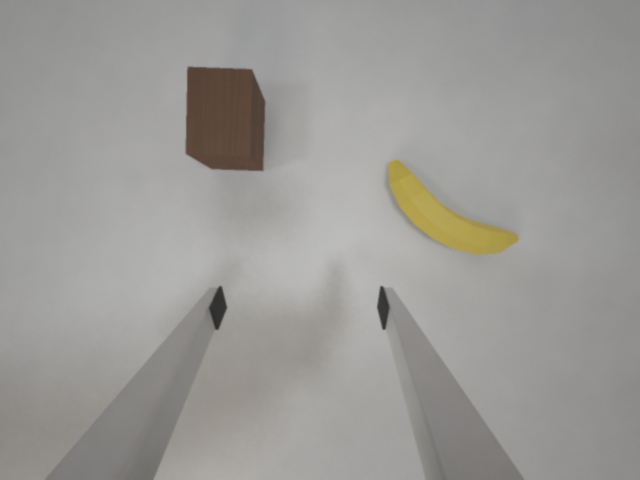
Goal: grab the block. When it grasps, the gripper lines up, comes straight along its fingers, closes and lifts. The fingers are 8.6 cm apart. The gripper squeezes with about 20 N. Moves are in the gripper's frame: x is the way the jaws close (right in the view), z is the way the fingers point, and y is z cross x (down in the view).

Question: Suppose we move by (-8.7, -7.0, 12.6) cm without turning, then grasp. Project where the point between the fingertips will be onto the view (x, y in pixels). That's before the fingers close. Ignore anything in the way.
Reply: (200, 126)

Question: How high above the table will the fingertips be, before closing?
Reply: 2.4 cm

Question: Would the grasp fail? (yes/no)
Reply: yes

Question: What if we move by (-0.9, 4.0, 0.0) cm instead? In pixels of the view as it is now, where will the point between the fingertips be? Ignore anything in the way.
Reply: (289, 343)

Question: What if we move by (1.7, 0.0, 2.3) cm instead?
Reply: (330, 271)
